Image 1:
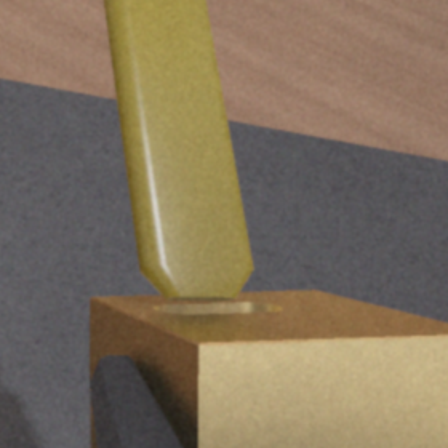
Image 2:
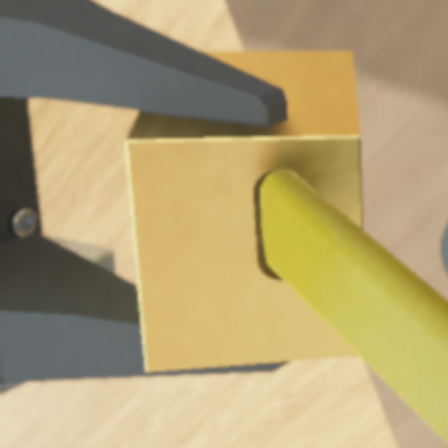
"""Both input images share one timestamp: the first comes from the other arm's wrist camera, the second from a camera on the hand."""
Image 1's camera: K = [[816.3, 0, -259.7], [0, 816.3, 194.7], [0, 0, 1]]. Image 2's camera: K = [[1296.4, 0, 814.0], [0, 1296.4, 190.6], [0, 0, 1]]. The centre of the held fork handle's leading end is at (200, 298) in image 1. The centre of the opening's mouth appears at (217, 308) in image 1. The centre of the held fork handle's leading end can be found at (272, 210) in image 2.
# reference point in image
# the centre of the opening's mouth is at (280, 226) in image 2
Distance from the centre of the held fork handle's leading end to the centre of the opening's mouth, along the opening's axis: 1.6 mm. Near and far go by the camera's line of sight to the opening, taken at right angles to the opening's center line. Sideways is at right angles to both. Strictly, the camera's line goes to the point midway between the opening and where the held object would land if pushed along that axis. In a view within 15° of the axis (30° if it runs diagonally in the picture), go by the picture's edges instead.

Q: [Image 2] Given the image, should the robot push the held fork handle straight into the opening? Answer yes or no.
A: No. Tilt the held fork handle's rear end 22° left, pivoting on its leading end. Shift the held fork handle 1.2 mm right and 2.8 mm farther from the camera. Then slide it straight in.
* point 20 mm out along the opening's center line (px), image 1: (218, 163)
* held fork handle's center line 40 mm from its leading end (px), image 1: (159, 38)
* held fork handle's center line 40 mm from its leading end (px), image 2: (395, 323)
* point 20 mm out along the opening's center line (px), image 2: (275, 278)
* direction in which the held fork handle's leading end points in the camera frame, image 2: [-0.65, -0.32, 0.69]
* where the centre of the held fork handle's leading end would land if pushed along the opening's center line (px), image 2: (272, 207)
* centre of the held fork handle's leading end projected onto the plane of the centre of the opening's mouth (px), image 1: (200, 310)

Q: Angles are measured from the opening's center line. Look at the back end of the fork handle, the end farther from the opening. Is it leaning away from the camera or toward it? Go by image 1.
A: Away

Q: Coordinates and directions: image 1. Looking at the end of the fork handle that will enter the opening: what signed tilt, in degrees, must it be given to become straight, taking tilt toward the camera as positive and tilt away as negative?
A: -20°
